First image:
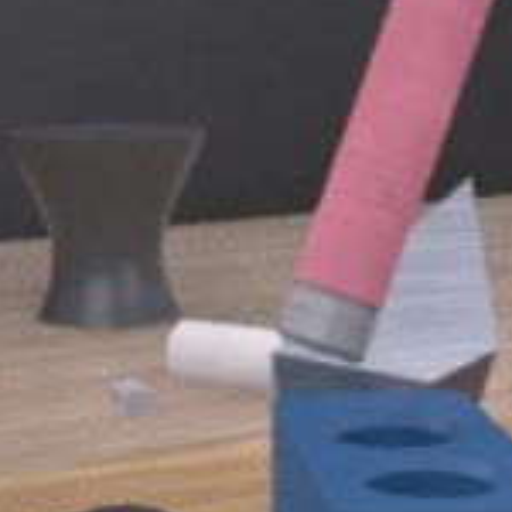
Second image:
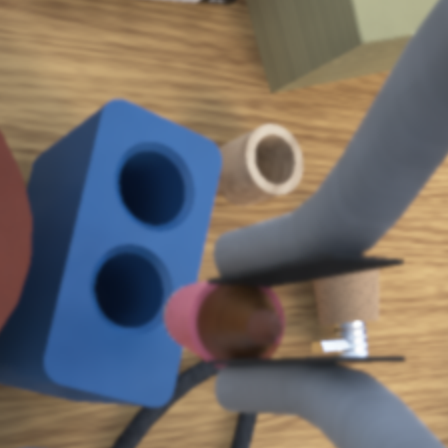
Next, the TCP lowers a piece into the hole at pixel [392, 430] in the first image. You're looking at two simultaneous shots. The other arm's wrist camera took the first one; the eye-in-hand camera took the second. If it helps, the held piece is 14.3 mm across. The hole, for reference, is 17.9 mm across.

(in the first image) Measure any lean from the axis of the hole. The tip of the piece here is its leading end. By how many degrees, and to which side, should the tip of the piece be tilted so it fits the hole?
19.0° to the right
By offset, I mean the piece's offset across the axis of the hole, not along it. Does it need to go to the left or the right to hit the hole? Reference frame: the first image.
right
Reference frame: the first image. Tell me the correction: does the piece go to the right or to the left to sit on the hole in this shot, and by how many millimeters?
To the right, 11.6 millimeters
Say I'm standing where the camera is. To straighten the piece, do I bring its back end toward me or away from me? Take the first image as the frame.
Toward
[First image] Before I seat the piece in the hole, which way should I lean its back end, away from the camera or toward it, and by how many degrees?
Toward the camera, by 15.3 degrees.
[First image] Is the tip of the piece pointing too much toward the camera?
Yes
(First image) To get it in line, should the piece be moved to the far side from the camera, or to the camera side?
To the camera side, 2.1 mm.
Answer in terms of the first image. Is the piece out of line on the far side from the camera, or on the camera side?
On the far side from the camera, 2.1 mm.
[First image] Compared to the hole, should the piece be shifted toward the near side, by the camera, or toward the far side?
Toward the near side, 2.1 mm.
